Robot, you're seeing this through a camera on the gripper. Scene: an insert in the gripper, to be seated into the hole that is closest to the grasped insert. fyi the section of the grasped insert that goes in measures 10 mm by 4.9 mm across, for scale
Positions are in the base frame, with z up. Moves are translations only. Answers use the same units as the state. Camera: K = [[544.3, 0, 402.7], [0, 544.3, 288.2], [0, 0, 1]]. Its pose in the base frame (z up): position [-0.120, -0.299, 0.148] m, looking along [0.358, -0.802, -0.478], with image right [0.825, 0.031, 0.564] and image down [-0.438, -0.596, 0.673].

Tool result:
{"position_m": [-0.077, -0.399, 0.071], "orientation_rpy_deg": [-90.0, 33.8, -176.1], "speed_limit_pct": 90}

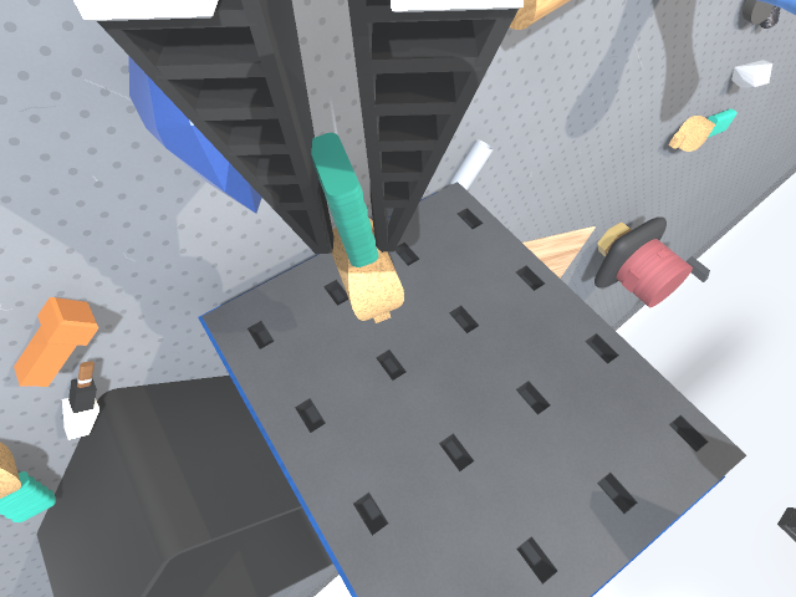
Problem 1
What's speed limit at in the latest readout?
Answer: 90%

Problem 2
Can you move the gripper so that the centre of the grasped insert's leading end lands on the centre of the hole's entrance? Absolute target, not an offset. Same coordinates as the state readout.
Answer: [-0.076, -0.427, 0.076]

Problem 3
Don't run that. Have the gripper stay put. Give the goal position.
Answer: [-0.077, -0.399, 0.071]
